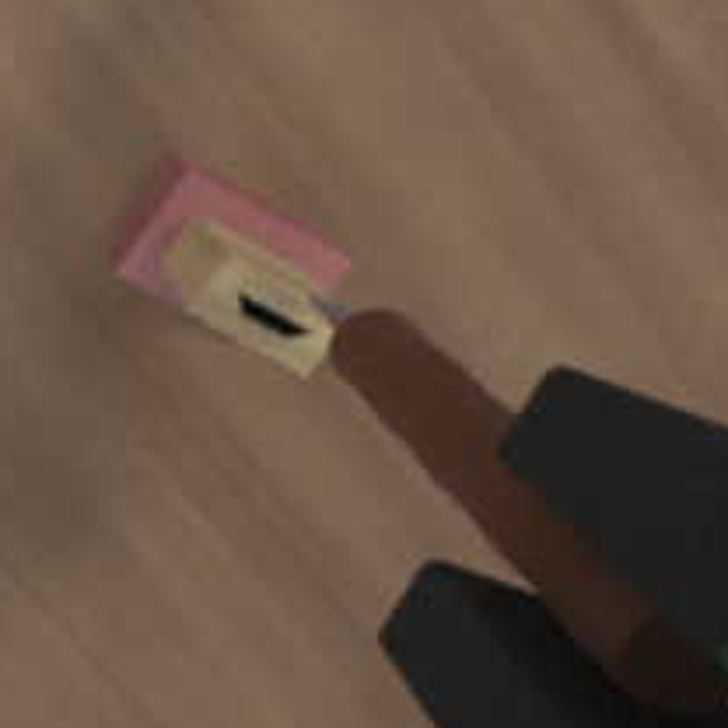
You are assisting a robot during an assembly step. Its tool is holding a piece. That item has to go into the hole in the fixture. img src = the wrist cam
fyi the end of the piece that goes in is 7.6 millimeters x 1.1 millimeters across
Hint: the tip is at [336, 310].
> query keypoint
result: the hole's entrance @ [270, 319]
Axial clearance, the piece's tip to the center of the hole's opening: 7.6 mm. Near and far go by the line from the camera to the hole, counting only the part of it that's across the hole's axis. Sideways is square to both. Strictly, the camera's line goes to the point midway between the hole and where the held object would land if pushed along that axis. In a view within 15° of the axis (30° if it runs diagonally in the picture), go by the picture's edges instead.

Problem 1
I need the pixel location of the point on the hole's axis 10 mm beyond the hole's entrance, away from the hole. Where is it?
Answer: [306, 371]
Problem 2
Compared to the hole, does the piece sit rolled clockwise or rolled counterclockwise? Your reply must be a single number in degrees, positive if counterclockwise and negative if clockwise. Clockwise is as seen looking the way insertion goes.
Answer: 5
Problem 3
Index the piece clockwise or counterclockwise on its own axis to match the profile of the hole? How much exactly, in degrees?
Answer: 5° clockwise
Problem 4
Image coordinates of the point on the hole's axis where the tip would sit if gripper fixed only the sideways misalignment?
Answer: [297, 358]
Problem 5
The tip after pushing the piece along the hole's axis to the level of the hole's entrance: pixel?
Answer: [306, 274]
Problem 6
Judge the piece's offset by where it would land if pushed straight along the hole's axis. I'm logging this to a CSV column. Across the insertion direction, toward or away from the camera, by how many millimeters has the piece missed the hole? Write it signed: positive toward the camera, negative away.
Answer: 2.3
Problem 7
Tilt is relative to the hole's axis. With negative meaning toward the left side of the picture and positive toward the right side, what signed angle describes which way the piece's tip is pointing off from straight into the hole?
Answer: -3°
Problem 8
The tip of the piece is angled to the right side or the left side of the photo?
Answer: It is angled to the left side.
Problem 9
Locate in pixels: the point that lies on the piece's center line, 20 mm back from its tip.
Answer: [453, 426]
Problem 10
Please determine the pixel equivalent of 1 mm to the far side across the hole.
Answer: 8.5
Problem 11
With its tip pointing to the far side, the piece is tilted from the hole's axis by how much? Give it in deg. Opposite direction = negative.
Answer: 0
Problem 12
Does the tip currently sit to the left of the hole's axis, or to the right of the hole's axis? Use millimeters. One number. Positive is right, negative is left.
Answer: 5.7
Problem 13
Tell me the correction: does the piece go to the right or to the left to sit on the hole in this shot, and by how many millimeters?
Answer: To the left, 5.7 millimeters
